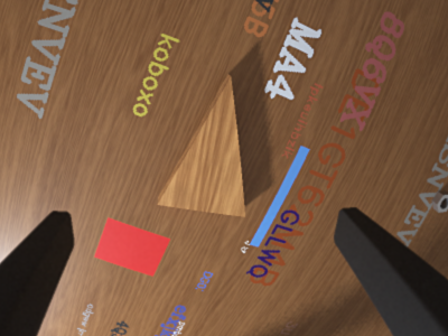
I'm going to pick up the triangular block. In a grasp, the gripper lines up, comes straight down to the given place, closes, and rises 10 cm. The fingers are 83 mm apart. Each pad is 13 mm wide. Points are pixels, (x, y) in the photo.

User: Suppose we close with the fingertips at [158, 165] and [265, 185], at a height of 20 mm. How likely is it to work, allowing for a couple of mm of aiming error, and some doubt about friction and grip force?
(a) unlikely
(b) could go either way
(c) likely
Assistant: a
